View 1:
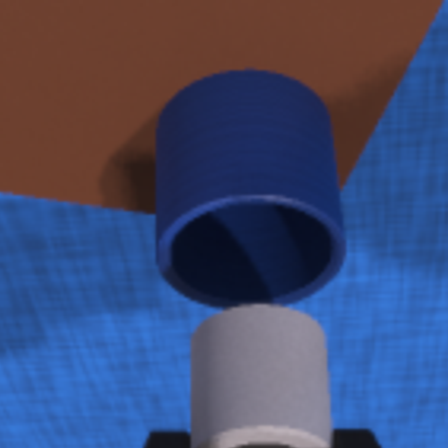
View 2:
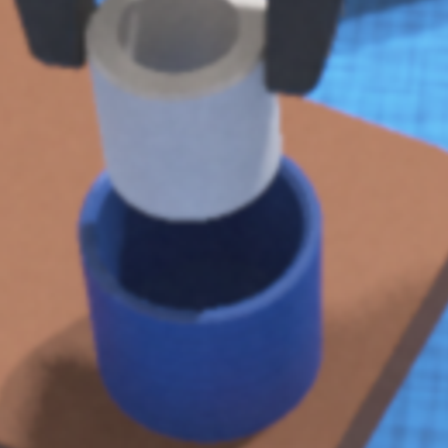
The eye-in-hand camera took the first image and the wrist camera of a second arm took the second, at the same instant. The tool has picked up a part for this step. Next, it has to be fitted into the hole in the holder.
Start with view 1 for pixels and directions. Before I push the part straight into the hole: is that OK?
Yes. It's lined up and straight, so push it straight in.
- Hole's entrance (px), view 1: (251, 258)
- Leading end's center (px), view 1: (258, 343)
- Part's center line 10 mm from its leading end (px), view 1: (260, 404)
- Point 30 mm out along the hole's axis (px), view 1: (261, 438)
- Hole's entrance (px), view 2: (198, 221)
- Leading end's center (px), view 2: (192, 151)
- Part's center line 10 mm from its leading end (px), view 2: (185, 89)
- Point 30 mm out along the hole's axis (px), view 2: (184, 44)
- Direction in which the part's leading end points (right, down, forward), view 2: [0.11, 0.60, 0.80]
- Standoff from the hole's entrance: 14.2 mm
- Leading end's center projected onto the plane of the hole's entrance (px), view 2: (199, 230)
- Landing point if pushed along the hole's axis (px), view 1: (253, 263)

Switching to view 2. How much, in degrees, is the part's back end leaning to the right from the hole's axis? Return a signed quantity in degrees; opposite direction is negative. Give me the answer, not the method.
-1.0
